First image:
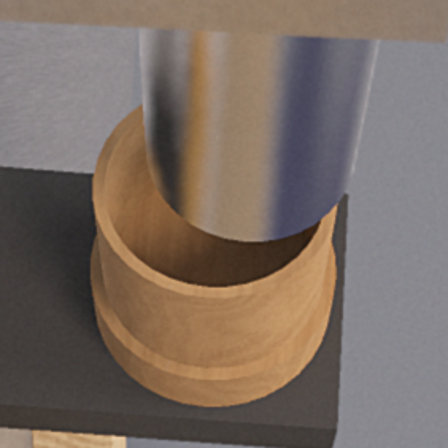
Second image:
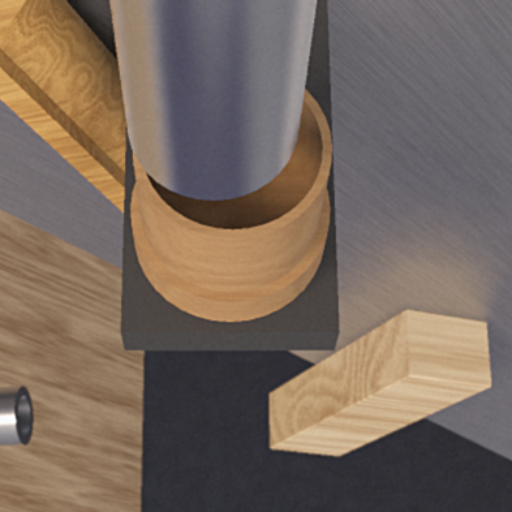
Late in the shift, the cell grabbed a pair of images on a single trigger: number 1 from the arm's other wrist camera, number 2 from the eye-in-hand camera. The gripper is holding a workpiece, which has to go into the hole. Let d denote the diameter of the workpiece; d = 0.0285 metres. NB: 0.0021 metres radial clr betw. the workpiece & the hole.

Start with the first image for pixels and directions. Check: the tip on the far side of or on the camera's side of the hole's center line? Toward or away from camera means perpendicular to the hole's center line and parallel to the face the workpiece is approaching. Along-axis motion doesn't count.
Camera's side
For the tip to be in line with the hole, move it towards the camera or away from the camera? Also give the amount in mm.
3.6 mm away
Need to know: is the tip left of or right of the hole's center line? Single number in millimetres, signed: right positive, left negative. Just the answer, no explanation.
4.7
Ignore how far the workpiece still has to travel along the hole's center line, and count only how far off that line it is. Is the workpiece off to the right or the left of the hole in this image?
The right
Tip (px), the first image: (251, 148)
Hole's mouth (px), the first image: (216, 187)
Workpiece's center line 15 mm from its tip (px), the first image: (255, 84)
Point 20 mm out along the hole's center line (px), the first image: (218, 111)
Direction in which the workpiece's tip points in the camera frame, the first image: [-0.05, 0.37, 0.93]
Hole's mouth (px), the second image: (232, 146)
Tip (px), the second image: (213, 122)
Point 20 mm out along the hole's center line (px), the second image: (234, 88)
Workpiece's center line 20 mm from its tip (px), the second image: (213, 55)
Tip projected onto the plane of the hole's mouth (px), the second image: (213, 170)
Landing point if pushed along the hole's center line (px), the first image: (246, 210)
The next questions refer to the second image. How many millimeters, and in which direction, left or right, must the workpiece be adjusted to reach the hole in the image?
3.3 mm, right
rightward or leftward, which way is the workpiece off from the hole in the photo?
leftward
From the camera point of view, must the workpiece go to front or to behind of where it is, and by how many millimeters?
To behind, 4.8 mm
